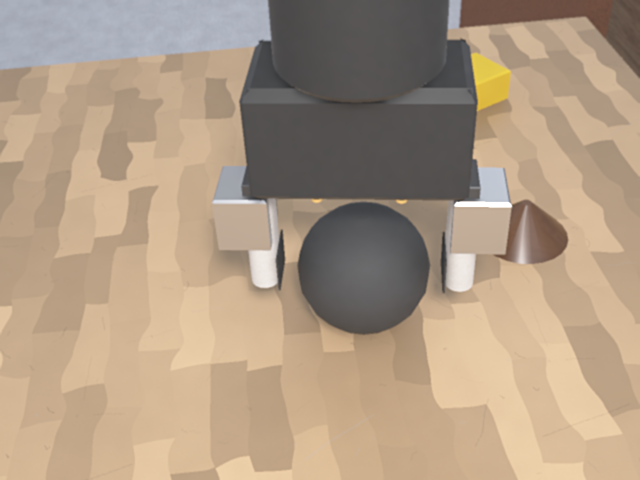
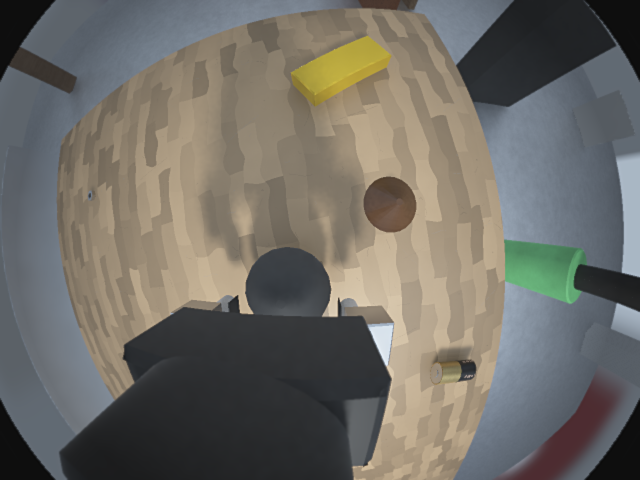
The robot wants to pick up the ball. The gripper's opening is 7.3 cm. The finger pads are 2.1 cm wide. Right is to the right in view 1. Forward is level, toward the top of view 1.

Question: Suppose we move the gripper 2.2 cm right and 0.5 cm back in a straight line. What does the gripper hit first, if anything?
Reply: The ball
